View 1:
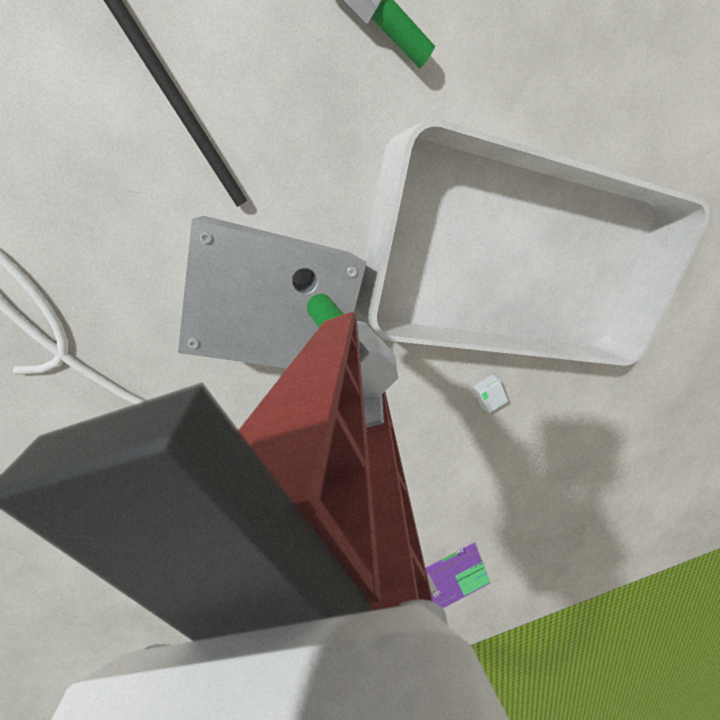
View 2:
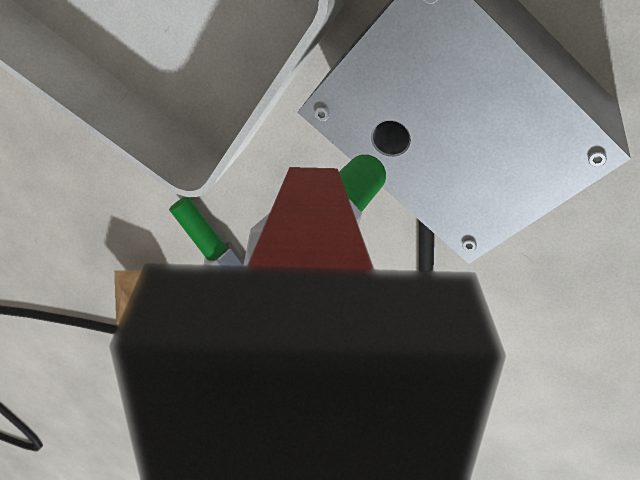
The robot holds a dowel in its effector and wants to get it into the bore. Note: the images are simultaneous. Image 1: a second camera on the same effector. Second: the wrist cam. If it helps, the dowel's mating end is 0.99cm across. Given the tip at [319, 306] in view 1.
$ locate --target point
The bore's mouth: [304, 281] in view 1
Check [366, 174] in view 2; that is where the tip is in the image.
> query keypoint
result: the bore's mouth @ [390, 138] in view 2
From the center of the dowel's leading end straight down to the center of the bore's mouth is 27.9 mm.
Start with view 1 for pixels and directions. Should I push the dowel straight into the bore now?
Not yet. Tilt the dowel's back end 8 degrees to the left and 8 degrees toward the top of the picture, pivoting on its tip. Move the dowel 2 mm to the left and 4 mm toward the top of the picture. Then slide it straight in.
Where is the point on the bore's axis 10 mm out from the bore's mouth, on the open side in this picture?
[307, 285]
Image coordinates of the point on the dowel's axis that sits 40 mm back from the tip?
[361, 360]
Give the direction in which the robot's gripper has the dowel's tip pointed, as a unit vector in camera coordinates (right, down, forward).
[-0.37, -0.49, 0.79]
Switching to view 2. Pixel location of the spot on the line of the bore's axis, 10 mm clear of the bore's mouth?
[382, 155]
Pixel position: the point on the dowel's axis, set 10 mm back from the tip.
[353, 188]
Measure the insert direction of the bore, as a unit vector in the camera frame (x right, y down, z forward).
[0.30, -0.58, 0.76]
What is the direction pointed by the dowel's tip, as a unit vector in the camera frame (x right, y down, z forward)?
[0.37, -0.41, 0.84]
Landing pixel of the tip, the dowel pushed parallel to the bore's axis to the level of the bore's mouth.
[390, 123]
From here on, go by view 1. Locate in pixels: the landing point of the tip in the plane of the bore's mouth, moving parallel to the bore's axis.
[310, 290]
